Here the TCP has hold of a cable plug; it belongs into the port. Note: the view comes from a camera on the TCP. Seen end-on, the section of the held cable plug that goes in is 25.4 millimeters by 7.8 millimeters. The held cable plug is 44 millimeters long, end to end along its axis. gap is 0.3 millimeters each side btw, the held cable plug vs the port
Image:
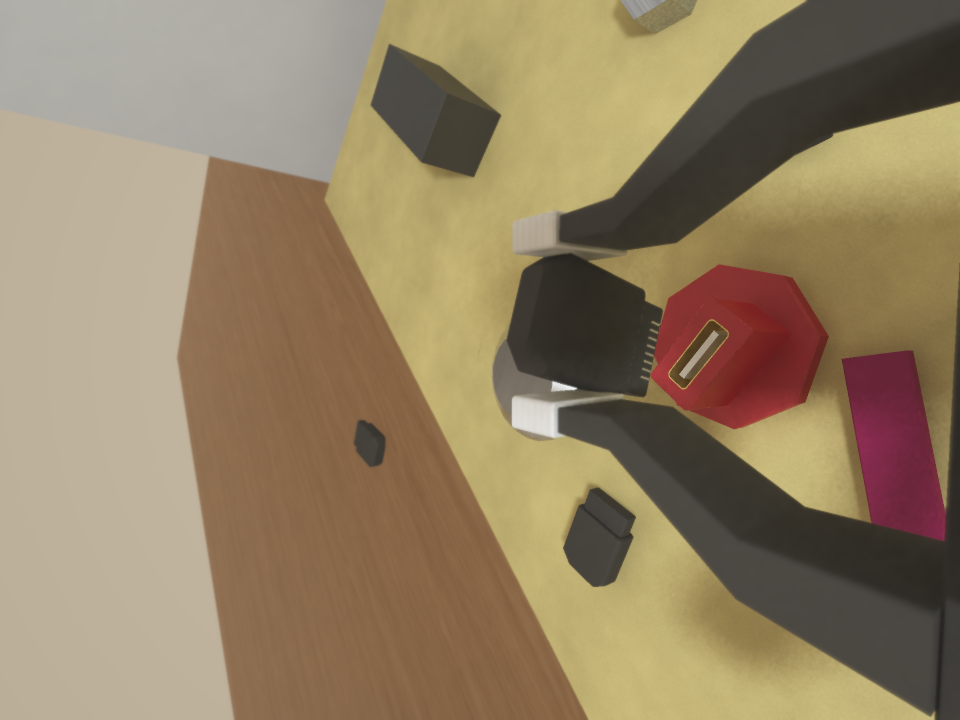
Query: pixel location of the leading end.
(643, 352)

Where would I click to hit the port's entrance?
(697, 355)

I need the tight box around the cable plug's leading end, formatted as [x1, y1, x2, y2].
[623, 308, 664, 398]

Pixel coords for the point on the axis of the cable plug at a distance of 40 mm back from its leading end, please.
(537, 310)

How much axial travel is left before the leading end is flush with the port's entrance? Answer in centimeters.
4.82 cm

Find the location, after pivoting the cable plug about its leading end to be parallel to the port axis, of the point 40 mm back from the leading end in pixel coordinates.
(543, 351)

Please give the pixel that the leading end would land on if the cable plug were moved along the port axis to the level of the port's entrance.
(725, 352)

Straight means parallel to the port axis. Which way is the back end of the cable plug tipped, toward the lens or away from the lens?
Away from the lens

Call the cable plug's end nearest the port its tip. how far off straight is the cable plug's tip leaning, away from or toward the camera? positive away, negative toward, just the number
-5°

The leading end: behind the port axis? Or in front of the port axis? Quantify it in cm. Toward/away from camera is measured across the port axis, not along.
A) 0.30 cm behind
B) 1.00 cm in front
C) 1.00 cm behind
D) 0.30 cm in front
B

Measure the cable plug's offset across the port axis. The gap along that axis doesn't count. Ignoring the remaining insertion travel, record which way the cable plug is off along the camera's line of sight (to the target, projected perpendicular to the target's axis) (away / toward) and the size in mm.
Toward, 10.0 mm

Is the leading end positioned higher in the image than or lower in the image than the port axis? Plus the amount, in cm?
higher, 0.08 cm

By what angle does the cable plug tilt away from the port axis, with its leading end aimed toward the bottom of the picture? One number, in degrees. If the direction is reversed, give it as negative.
14

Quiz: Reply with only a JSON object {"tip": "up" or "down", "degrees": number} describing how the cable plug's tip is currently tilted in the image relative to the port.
{"tip": "down", "degrees": 14}

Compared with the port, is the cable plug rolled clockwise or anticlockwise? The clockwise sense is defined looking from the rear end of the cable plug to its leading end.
anticlockwise

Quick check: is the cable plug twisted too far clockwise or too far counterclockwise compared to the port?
counterclockwise
